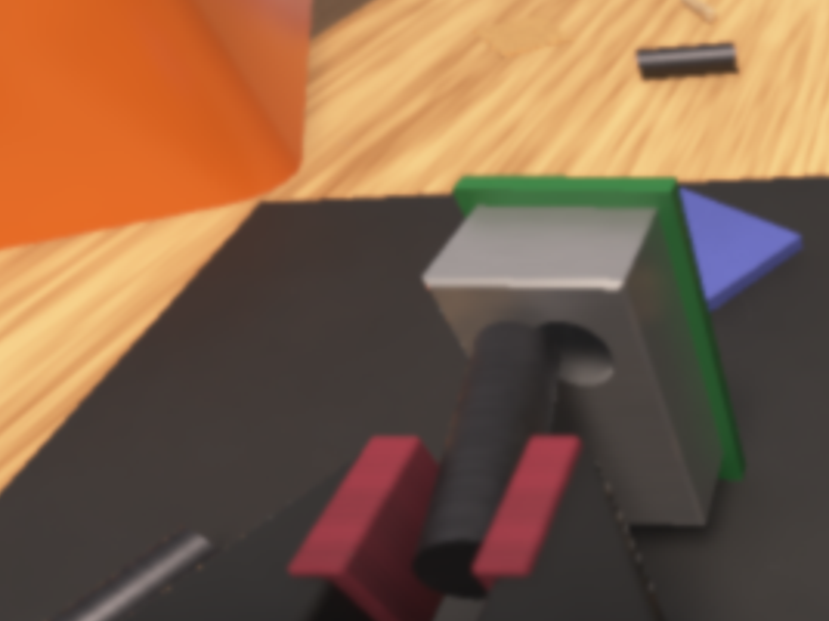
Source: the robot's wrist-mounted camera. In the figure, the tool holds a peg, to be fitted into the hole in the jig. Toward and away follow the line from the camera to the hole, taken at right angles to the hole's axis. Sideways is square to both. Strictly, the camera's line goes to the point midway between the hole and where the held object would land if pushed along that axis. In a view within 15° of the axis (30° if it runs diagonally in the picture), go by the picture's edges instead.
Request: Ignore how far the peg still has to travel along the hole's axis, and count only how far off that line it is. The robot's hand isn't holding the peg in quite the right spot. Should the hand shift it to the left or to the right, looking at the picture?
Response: It should shift it to the right.
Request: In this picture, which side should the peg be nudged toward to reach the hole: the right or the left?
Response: It should be nudged toward the right.
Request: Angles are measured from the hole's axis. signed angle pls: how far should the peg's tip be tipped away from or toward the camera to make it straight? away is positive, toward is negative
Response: -8°
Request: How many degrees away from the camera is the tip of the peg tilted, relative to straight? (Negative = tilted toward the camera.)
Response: 8°
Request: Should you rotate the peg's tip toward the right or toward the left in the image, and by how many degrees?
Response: Toward the right, 10°
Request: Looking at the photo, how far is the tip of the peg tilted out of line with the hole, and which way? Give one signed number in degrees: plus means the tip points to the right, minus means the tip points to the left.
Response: -10°
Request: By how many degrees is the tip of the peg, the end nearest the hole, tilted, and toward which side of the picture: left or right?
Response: 10° to the left
